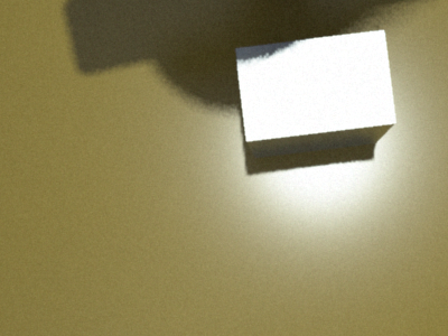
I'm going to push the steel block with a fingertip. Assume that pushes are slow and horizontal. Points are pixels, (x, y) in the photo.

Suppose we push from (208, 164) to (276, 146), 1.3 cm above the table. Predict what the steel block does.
It slides, and turns counterclockwise by about 10° (seen from above).
